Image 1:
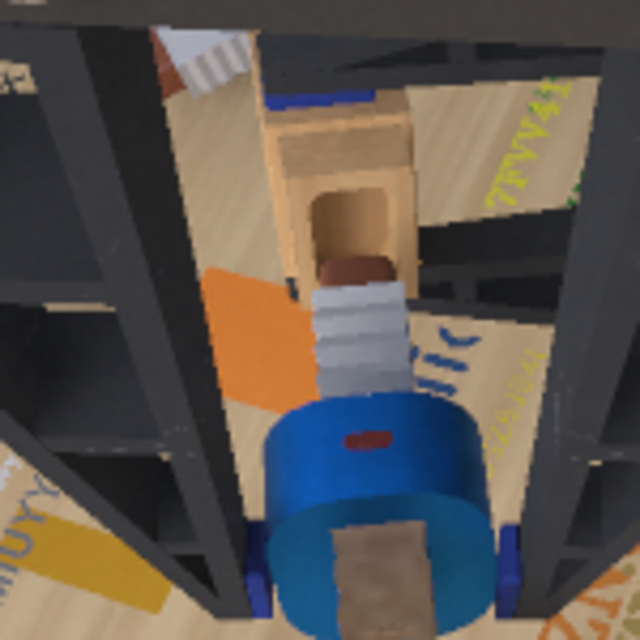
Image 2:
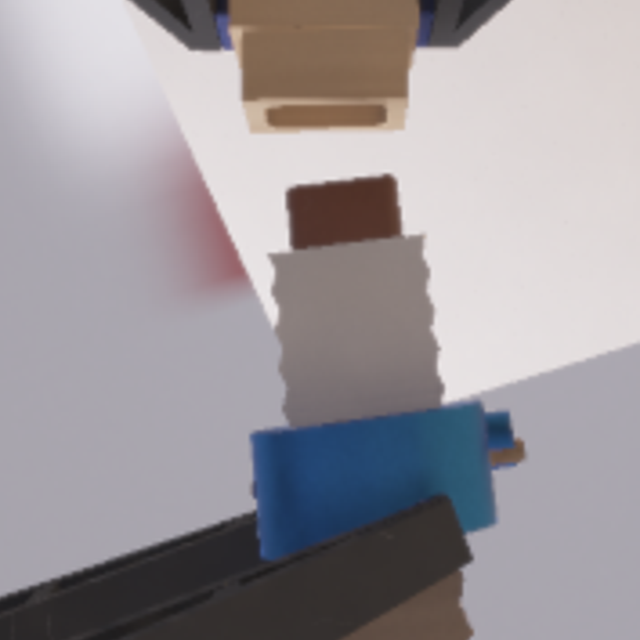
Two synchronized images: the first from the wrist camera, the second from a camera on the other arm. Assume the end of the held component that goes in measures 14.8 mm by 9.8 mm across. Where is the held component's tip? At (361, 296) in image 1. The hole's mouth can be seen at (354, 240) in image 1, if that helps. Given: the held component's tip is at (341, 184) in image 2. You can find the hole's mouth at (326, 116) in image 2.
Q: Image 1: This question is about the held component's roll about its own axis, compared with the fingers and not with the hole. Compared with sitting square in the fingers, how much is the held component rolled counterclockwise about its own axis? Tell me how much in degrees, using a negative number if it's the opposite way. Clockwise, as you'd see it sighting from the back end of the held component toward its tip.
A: 5.3
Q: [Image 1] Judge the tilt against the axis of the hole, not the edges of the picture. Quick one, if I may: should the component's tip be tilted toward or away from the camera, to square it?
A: Away
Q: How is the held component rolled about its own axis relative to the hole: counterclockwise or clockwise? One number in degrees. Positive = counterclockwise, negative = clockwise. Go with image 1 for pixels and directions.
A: 2.7
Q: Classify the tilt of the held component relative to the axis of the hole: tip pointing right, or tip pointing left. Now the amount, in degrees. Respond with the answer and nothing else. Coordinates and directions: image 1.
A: right, 5.0 degrees
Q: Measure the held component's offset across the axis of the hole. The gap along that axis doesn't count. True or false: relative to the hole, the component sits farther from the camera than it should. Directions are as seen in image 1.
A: True
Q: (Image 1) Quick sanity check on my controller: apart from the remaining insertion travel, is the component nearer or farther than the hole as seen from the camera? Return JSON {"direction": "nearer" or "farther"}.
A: {"direction": "farther"}
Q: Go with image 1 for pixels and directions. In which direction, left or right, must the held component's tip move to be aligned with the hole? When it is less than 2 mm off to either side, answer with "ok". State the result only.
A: ok
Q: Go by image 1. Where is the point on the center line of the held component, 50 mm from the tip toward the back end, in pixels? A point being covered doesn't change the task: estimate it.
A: (388, 608)
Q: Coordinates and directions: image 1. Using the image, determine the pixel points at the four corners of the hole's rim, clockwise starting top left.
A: (307, 194), (393, 185), (399, 284), (318, 293)
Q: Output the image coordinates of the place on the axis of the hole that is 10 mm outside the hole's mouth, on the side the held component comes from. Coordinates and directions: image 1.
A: (365, 288)
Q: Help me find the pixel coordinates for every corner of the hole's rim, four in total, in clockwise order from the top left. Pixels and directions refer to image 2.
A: (263, 105), (388, 103), (386, 126), (268, 128)
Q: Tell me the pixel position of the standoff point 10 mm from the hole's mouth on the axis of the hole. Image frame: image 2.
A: (327, 189)
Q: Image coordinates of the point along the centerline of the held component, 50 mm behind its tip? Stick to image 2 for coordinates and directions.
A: (385, 575)
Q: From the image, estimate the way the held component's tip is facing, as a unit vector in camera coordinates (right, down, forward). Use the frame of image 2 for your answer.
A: [-0.13, -0.97, 0.19]
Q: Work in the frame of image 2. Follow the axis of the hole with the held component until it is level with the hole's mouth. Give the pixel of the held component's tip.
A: (340, 117)
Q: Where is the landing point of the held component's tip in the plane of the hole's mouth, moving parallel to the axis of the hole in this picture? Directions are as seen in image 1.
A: (352, 252)
